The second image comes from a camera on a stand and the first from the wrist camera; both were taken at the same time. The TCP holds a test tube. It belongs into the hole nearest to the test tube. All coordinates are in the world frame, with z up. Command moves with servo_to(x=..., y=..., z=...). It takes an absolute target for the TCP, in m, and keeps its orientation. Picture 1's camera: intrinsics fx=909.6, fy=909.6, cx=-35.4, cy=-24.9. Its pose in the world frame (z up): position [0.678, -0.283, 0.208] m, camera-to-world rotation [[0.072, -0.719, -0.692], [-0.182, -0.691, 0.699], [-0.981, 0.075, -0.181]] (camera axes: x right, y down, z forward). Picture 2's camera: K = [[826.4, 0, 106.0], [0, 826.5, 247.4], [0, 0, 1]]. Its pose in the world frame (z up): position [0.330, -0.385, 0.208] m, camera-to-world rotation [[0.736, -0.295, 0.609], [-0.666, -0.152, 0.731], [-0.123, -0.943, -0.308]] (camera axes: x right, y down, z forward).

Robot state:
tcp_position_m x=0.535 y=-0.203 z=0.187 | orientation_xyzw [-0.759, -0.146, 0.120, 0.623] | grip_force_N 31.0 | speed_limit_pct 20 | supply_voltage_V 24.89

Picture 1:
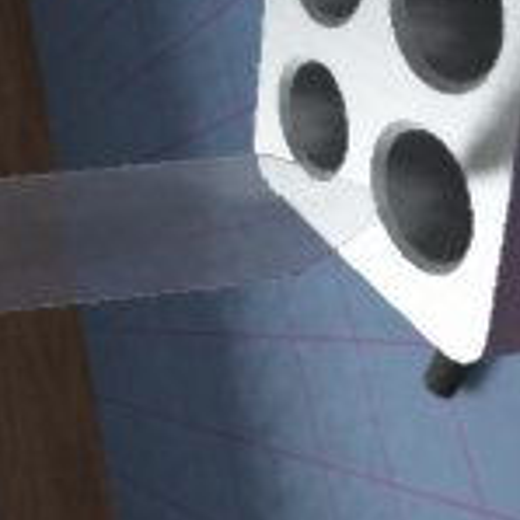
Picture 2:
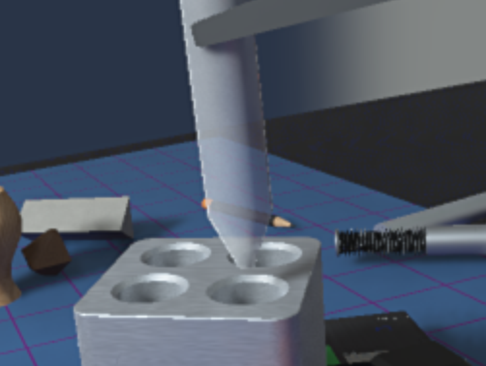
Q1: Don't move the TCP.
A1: servo_to(x=0.535, y=-0.203, z=0.187)
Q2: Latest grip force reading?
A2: 31.0 N
